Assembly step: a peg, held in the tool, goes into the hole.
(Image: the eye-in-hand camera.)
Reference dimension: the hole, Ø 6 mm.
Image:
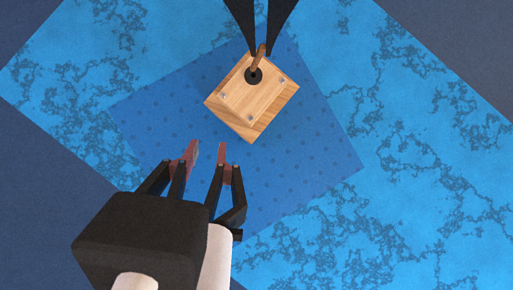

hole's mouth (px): (253, 74)
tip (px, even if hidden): (252, 68)
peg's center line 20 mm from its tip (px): (256, 60)
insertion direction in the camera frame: [-0.05, 0.00, 1.00]
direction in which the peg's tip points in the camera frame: [-0.18, -0.03, 0.98]
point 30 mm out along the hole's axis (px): (254, 62)

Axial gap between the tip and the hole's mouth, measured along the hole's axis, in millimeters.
Can't tell exactly at this size: about 8 to 31 mm. A closer look would settle it.
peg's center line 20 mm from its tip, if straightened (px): (253, 59)
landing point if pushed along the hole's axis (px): (251, 77)

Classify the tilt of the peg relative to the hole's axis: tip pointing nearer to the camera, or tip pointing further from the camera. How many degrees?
1 deg further

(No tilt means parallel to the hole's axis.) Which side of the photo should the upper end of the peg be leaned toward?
The left.

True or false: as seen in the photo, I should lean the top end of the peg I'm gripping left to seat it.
True

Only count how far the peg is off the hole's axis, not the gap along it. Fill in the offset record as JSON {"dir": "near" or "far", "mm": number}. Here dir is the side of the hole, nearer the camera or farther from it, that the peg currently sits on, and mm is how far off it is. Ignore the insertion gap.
{"dir": "near", "mm": 3}

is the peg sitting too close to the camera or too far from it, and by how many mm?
too close to the camera, 3 mm
